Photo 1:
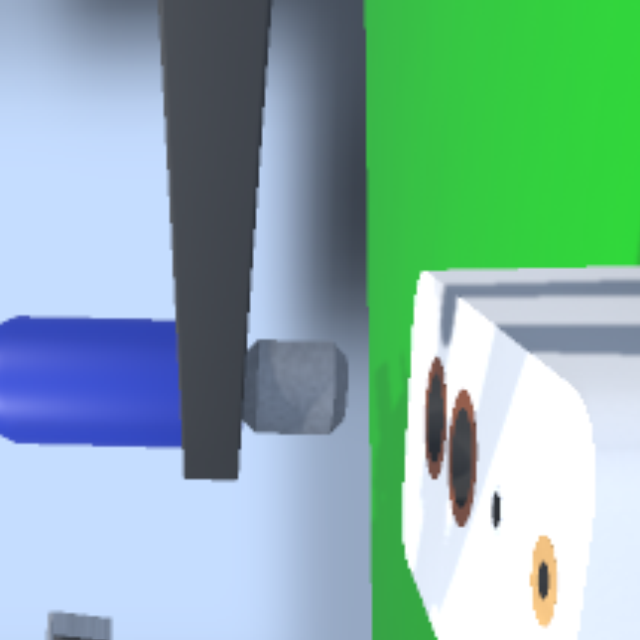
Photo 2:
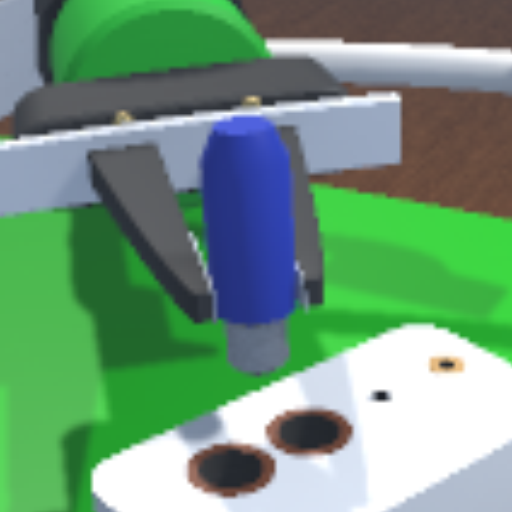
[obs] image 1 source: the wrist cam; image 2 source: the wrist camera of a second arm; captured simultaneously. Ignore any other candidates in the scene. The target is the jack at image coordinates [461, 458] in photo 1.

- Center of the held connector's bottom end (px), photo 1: (344, 389)
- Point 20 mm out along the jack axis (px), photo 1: (312, 460)
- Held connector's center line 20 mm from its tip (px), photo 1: (199, 385)
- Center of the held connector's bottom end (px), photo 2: (259, 364)
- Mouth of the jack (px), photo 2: (309, 431)
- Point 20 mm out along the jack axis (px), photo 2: (308, 350)
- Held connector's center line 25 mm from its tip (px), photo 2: (251, 255)
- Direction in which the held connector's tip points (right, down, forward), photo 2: [0.06, 0.84, 0.54]
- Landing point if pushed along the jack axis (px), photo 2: (261, 426)
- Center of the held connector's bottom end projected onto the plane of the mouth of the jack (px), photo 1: (457, 387)

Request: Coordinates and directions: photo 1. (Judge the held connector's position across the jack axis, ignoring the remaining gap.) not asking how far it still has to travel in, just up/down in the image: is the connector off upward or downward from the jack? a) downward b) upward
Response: b

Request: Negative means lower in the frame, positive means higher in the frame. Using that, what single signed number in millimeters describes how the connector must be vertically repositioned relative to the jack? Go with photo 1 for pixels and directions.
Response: -10 mm

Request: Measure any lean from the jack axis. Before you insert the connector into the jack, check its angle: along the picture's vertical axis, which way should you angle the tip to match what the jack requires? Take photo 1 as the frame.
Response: Up

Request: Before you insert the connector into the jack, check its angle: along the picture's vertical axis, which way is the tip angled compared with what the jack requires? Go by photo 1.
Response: Down

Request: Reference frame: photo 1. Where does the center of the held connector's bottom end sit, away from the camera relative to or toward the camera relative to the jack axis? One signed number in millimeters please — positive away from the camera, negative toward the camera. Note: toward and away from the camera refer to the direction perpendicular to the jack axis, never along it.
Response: 4

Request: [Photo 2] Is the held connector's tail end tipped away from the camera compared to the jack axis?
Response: Yes

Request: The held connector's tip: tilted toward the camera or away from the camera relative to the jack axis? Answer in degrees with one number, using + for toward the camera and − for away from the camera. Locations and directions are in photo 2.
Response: 1.7
